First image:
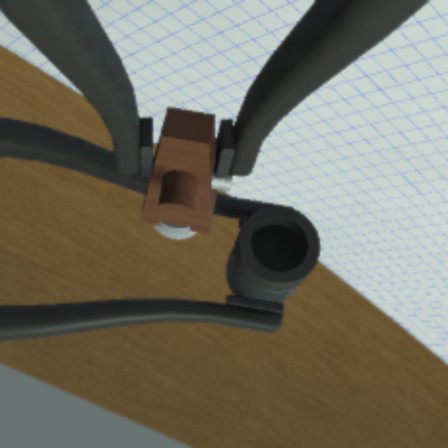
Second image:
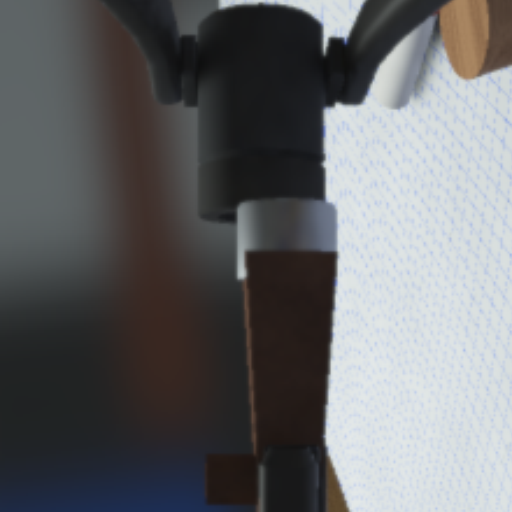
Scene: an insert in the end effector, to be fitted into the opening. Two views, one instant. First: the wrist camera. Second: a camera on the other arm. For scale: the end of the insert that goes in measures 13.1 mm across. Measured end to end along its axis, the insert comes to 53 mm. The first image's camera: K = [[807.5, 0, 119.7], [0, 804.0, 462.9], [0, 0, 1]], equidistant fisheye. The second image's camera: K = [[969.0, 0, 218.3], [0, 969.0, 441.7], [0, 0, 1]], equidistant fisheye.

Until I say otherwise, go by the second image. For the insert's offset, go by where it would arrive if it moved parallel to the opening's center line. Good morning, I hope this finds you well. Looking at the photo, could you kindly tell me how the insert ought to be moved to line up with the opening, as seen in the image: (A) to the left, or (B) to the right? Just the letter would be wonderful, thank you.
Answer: A

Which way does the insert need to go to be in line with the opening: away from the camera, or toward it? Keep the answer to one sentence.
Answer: It needs to go away from the camera.

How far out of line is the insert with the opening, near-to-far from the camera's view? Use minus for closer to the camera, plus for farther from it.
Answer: -25 mm

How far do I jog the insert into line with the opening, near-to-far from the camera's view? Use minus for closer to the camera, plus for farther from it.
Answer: +25 mm
